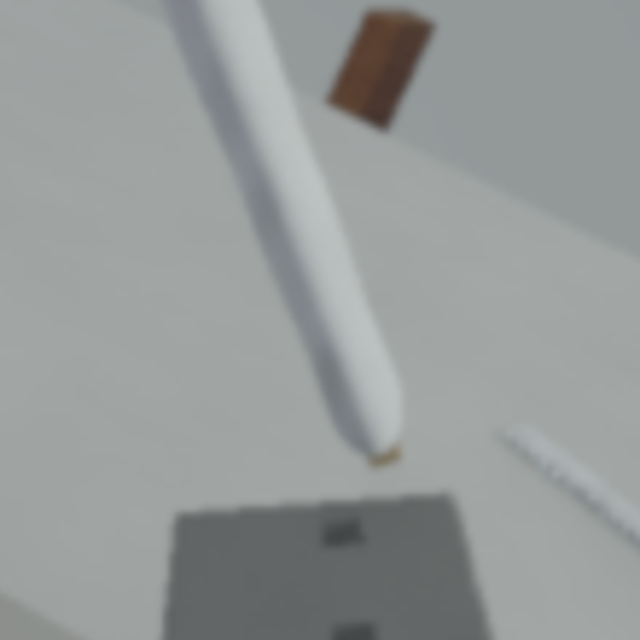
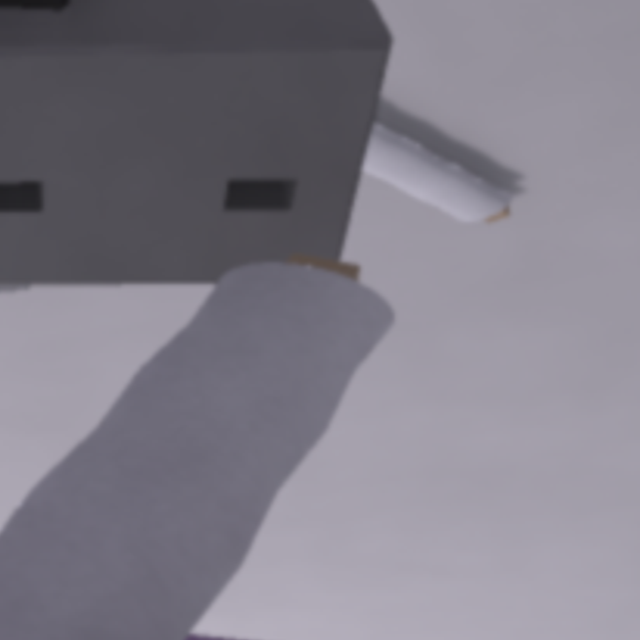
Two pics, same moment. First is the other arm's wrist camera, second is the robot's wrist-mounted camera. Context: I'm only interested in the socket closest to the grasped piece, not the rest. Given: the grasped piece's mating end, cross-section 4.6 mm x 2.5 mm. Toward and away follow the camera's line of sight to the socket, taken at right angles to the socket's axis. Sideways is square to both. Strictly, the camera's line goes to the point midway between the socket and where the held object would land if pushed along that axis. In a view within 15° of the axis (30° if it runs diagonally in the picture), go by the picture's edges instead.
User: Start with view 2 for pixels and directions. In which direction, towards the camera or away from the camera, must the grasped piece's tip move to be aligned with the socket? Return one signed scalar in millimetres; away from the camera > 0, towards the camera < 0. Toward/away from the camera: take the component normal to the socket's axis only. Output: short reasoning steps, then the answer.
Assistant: View 2: tip at [325, 274], socket at [260, 194]
View 1: tip at [380, 442], socket at [342, 532]
Let g be the gap along the axis, d the offset away from view 2's camera, and s the offset to the right in view 2
s ≈ 2.3 mm
In view 2 it looks 6.8 mm out along the axis: 0.61 g + 0.79 d - 0.01 s = 6.8
In view 1 it looks 6.3 mm out along the axis: 0.93 g + 0.16 d + 0.34 s = 6.3
Solving: g = 5.1 mm, d = 4.7 mm
Answer: -4.7
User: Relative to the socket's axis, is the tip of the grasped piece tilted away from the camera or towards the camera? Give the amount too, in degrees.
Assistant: away, 25°
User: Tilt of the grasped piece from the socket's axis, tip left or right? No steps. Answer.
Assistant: right
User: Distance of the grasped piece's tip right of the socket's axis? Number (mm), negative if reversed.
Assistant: +2.3
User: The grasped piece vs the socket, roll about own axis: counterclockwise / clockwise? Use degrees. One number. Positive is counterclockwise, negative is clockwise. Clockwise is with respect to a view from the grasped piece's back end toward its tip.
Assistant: +4
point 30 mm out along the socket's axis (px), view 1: [311, 120]
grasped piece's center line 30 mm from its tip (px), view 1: [265, 146]
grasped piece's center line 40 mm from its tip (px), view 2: [118, 544]
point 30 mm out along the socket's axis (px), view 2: [363, 493]
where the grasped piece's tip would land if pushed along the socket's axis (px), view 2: [309, 231]
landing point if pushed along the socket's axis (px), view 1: [385, 508]
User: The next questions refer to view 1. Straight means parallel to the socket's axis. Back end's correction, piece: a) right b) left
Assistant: a
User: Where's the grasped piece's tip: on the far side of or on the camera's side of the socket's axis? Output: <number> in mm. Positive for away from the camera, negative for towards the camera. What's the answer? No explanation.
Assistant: +4.1
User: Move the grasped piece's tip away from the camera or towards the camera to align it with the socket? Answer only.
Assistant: towards
